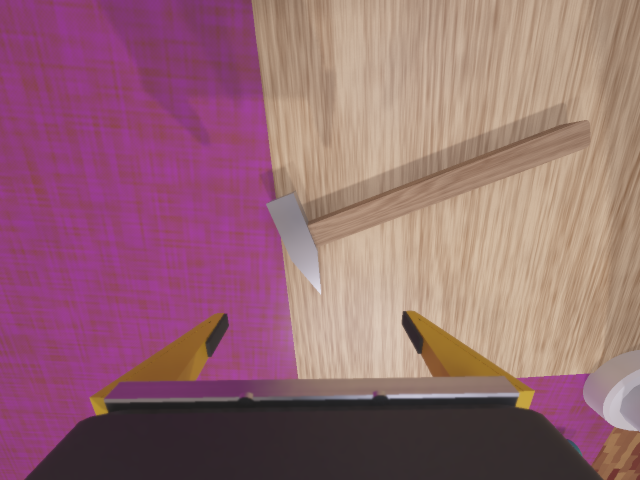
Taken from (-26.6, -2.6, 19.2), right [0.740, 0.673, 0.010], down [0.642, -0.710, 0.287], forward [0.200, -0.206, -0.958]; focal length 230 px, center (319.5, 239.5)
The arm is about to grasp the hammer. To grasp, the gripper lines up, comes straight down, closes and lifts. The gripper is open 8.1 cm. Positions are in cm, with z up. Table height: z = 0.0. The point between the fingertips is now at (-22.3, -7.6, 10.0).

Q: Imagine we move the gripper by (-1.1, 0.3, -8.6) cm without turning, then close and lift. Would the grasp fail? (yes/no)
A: no

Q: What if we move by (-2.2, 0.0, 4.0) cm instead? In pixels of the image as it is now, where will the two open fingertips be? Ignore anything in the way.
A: (110, 363) and (399, 359)

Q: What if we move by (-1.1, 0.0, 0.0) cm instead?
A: (208, 305) and (385, 303)

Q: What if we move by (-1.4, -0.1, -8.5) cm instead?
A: (252, 245) and (352, 244)

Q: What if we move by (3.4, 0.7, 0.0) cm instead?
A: (293, 349) and (458, 347)

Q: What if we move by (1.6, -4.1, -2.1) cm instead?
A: (223, 355) and (356, 354)

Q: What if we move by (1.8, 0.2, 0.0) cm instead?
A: (260, 338) and (428, 336)

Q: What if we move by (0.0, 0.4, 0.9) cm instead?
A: (226, 326) and (416, 324)

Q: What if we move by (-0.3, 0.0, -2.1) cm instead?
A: (238, 293) and (384, 291)
